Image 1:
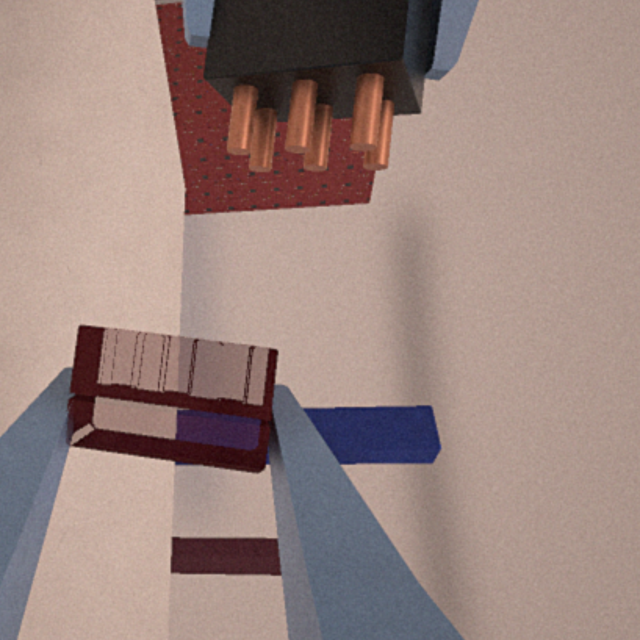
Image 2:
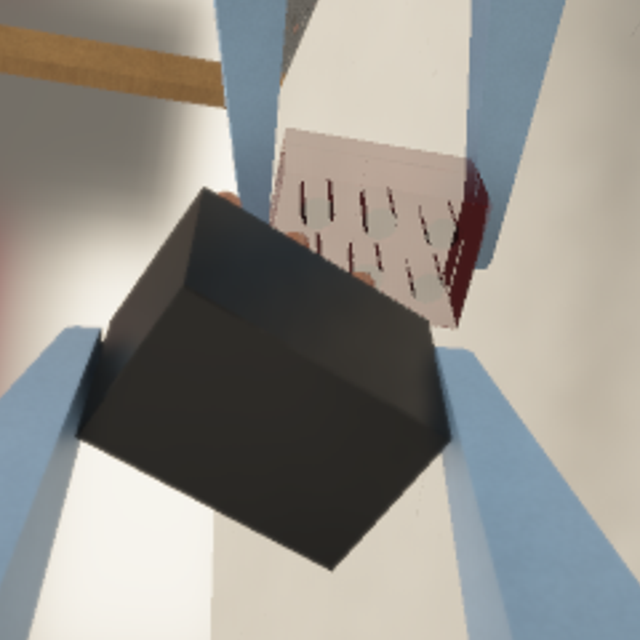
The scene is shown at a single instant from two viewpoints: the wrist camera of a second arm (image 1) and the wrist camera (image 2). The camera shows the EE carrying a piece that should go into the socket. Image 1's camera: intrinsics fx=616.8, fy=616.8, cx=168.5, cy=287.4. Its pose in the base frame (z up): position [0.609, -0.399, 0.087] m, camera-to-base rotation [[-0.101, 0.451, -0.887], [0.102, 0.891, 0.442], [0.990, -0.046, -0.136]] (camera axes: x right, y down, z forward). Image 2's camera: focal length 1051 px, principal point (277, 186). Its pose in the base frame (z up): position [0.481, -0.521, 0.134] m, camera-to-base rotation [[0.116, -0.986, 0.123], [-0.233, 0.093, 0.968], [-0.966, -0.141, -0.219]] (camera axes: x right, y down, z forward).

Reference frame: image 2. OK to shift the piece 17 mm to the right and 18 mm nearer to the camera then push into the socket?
No. That move goes the wrong way. Turn the piece 24° anticlockwise, as seen from its back end. Move the piece 17 mm to the right and 18 mm further from the camera. Then push it straight in.
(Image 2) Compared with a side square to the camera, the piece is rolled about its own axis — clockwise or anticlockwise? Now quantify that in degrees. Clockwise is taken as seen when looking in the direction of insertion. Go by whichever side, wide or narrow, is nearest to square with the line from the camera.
31° clockwise
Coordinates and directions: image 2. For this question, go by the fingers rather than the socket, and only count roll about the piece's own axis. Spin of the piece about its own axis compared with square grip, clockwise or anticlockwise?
clockwise
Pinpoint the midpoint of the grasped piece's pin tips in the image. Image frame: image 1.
(306, 159)
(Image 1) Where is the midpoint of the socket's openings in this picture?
(181, 336)
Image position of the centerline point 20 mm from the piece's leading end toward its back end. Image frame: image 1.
(317, 61)
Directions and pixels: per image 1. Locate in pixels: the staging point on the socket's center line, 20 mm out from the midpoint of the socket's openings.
(193, 245)
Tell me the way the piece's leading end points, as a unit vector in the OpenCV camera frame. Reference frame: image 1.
[-0.13, 0.99, -0.07]
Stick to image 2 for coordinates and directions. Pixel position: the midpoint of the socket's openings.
(373, 254)
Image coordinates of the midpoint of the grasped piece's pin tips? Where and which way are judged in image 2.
(271, 275)
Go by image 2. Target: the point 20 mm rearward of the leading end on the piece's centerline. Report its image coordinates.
(267, 348)
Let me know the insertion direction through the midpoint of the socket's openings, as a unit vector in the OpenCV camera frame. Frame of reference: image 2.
[0.02, -0.41, 0.91]
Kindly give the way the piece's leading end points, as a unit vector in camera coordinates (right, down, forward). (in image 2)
[0.02, -0.41, 0.91]
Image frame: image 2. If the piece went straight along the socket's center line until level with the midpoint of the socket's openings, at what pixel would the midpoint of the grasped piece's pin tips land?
(276, 174)
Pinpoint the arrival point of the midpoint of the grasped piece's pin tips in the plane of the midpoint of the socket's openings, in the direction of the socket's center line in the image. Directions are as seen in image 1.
(285, 350)
